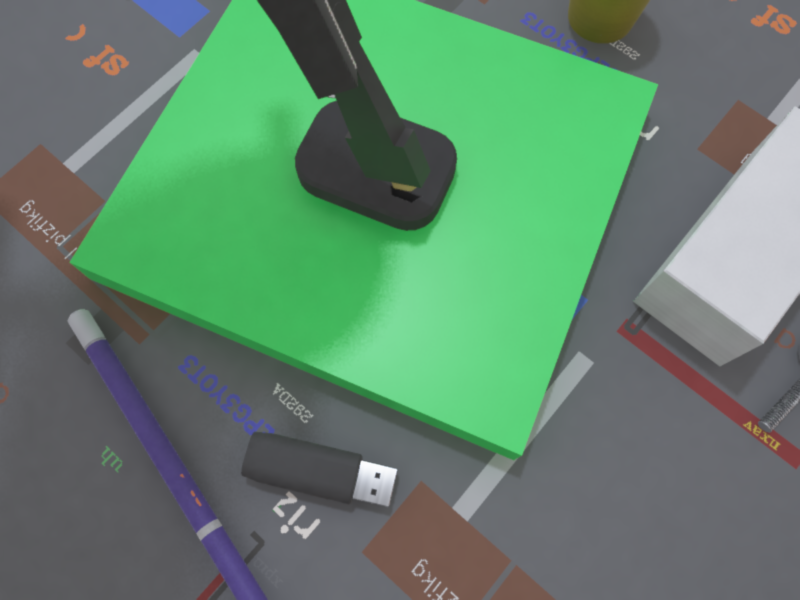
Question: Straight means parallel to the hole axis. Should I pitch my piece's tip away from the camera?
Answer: Yes.
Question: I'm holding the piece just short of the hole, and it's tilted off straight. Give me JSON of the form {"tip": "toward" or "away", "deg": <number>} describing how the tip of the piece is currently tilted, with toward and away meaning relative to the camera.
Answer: {"tip": "toward", "deg": 13.1}
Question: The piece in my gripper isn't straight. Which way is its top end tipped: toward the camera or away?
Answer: Away from the camera.
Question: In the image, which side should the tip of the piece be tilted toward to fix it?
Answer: Left
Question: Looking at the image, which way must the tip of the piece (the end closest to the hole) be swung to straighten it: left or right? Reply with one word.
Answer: left
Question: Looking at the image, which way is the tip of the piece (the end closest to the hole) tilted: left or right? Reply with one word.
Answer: right
